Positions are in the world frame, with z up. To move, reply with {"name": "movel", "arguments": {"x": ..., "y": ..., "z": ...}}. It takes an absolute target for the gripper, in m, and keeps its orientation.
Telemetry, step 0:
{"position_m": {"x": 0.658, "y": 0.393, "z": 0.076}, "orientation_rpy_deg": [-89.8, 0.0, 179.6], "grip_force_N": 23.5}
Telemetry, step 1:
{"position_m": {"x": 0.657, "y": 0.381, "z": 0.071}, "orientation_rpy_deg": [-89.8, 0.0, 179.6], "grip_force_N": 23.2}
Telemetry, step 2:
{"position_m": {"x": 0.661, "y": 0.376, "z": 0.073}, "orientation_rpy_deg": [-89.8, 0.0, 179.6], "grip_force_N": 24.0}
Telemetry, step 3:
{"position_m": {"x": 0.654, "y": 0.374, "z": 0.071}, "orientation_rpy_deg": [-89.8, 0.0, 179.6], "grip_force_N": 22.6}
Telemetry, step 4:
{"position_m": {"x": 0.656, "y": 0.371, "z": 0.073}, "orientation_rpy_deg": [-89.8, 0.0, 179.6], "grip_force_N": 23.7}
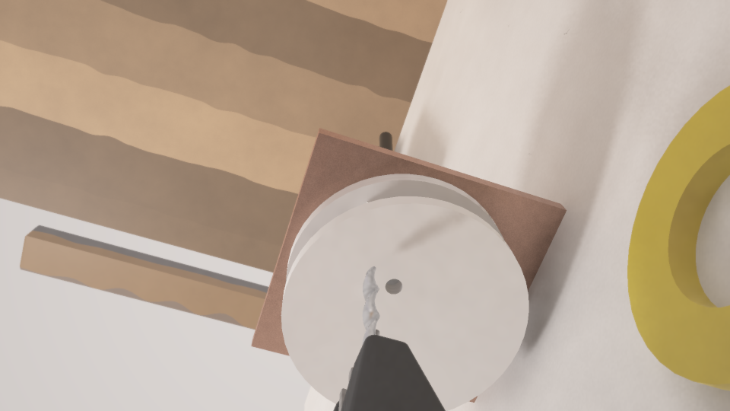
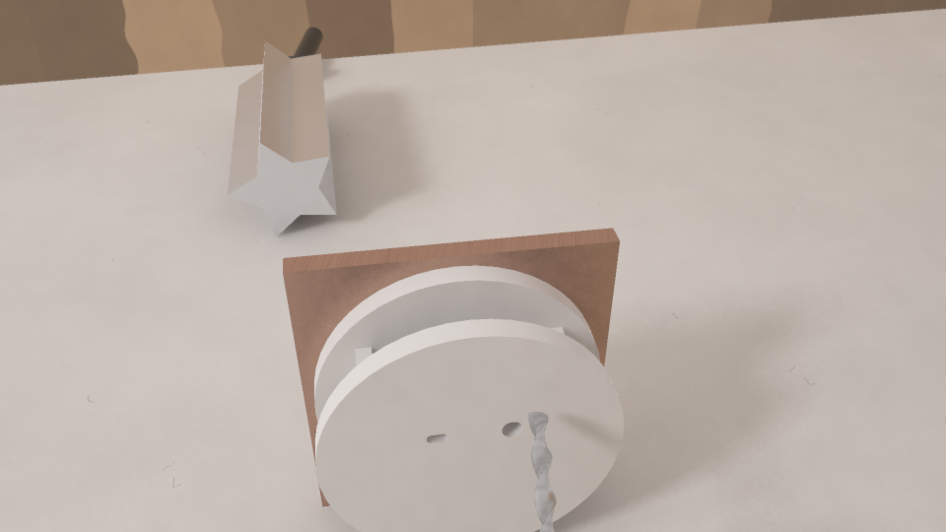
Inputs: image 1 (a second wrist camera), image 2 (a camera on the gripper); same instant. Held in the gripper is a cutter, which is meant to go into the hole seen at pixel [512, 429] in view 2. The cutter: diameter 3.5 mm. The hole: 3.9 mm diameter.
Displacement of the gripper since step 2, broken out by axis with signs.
{"x": -0.005, "y": -0.005, "z": 0.000}

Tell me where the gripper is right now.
{"x": 0.656, "y": 0.371, "z": 0.073}

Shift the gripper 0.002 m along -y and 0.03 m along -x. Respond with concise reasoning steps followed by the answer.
Now at {"x": 0.656, "y": 0.371, "z": 0.073}
Move by {"x": -0.030, "y": -0.002, "z": 0.000}
x: 0.656 - 0.030 = 0.626
y: 0.371 - 0.002 = 0.369
z: 0.073 + 0.000 = 0.073
Answer: {"name": "movel", "arguments": {"x": 0.626, "y": 0.369, "z": 0.073}}

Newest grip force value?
23.7 N
